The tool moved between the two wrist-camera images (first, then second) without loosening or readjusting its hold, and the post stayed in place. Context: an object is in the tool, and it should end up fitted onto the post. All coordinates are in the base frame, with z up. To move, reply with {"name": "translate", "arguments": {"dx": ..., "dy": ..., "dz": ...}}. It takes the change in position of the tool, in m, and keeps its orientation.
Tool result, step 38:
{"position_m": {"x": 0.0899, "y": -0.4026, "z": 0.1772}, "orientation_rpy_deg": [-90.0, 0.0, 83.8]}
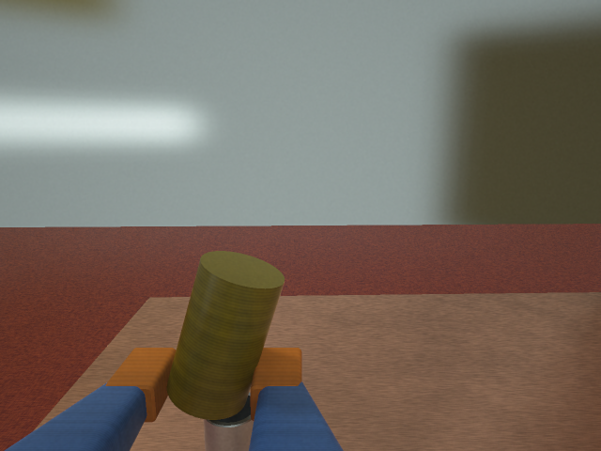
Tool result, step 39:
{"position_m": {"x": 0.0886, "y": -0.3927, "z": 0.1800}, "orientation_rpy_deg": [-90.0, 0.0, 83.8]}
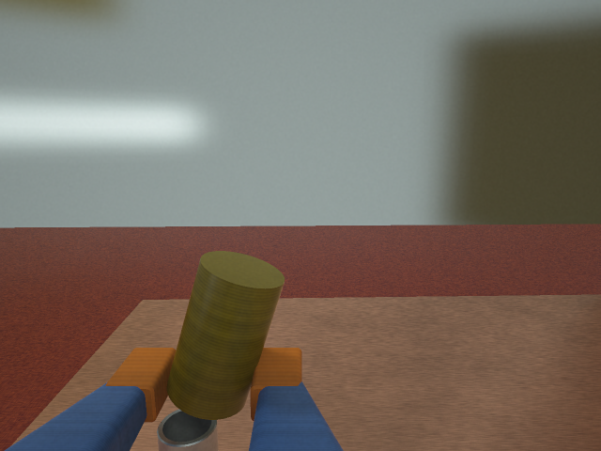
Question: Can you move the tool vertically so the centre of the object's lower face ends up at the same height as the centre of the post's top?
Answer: {"name": "translate", "arguments": {"dx": 0.0000, "dy": 0.0000, "dz": -0.0067}}

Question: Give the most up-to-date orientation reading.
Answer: [-90.0, 0.0, 83.8]
